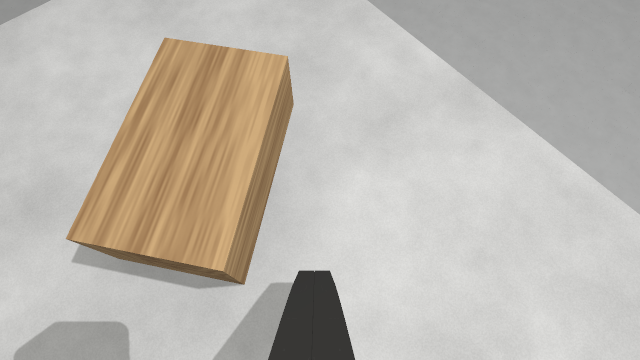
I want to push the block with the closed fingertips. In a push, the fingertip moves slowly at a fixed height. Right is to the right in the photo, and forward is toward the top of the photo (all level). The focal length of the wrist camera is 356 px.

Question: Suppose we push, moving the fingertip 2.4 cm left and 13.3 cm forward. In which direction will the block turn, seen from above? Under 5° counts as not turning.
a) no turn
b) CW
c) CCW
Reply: c

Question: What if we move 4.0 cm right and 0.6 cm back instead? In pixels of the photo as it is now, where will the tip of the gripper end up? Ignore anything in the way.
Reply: [412, 291]

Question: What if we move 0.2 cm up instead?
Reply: [314, 275]
